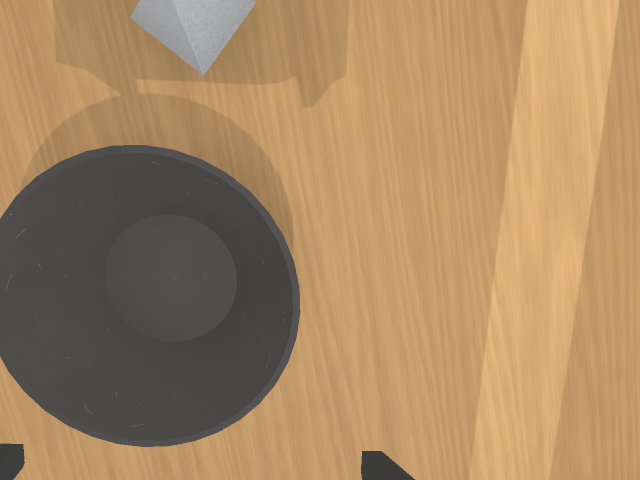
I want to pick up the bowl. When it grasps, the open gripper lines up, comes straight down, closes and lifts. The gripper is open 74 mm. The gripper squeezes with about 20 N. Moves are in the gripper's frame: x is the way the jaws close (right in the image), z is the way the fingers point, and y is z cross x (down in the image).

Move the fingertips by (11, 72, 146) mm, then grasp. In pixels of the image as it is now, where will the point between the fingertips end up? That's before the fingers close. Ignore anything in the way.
(277, 408)

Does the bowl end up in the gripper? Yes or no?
No

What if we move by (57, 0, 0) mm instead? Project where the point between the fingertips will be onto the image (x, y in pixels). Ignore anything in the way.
(449, 461)

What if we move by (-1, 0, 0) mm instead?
(191, 456)

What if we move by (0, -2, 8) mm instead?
(202, 426)

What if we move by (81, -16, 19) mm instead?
(526, 362)
